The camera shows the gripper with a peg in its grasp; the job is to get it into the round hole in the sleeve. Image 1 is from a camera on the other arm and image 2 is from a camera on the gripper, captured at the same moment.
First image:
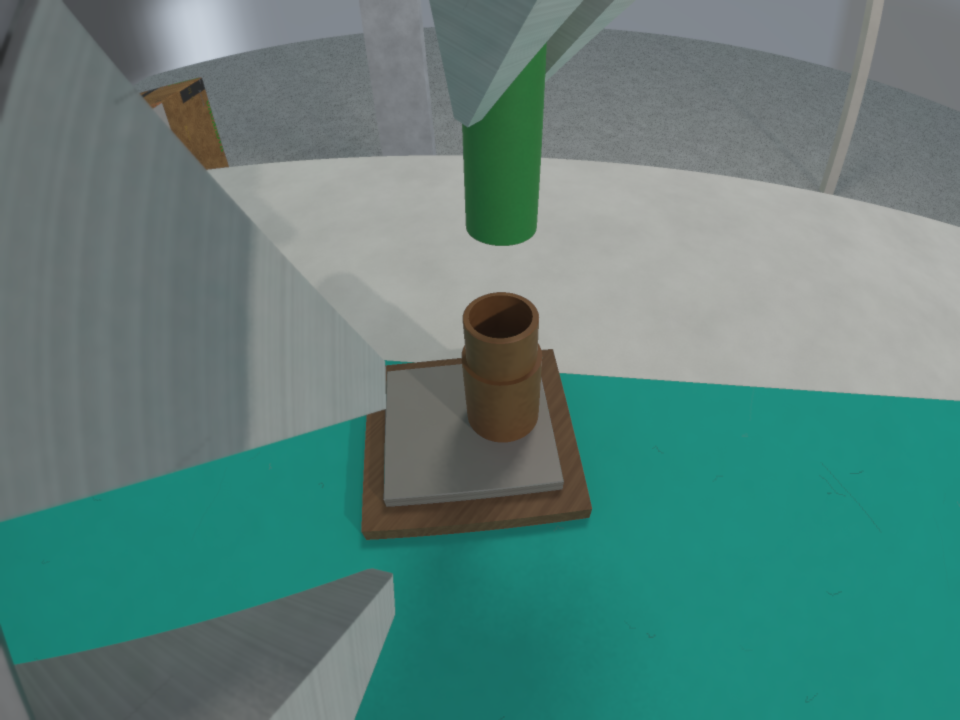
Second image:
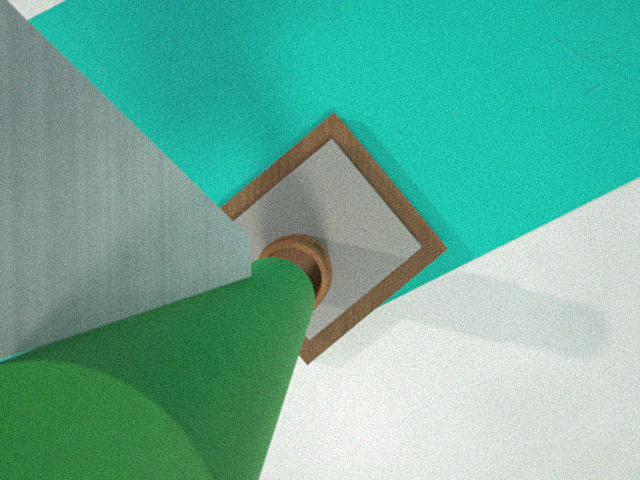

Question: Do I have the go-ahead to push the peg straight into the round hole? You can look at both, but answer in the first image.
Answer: No. Tilt the peg's back end 2 degrees to the left, pivoting on its tip. Shift the peg 1 mm to the left and 1 mm further from the camera. Then push it straight in.
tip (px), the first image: x=501, y=225
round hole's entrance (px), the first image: x=500, y=315
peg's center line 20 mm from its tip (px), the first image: x=502, y=171
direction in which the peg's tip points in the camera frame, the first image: [0.02, 0.66, 0.75]
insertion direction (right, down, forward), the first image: [0.05, 0.68, 0.73]
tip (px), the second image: x=272, y=299
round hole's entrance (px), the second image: x=289, y=280
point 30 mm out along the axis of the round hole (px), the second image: x=281, y=293
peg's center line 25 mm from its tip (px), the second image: x=253, y=320
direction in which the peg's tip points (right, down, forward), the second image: [0.04, -0.02, 1.00]
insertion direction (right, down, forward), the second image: [0.00, -0.02, 1.00]
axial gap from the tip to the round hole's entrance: 41 mm
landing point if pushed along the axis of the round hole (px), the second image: x=286, y=280
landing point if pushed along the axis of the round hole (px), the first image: x=503, y=317
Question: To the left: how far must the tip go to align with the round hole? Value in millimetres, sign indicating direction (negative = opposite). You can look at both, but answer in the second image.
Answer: -1
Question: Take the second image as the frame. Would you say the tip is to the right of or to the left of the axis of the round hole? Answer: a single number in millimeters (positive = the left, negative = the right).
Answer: +1
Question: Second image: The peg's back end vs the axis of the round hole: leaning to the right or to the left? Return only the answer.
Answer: left
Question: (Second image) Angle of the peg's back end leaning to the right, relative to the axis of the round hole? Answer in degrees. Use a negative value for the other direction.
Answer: -2
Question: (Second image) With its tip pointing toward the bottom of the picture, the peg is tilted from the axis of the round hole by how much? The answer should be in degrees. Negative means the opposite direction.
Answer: 0
